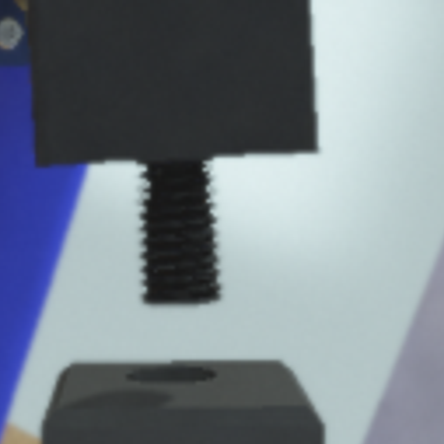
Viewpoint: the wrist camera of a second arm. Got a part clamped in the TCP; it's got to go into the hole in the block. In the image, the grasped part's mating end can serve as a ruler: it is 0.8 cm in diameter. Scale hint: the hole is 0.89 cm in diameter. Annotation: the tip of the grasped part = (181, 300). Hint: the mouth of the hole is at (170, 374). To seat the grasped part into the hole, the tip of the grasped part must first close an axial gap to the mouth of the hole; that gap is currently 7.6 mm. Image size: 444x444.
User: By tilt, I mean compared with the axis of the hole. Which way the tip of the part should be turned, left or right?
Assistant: It should be turned to the left.

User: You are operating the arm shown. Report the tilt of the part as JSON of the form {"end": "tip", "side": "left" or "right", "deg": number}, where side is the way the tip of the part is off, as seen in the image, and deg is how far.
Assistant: {"end": "tip", "side": "right", "deg": 2}

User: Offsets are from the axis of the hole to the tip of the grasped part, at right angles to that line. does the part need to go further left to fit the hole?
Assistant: yes

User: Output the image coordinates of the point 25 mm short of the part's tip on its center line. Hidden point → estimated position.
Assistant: (168, 38)

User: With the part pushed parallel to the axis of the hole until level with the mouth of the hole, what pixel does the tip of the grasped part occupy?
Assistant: (182, 378)

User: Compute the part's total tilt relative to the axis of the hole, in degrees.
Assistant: 3 degrees
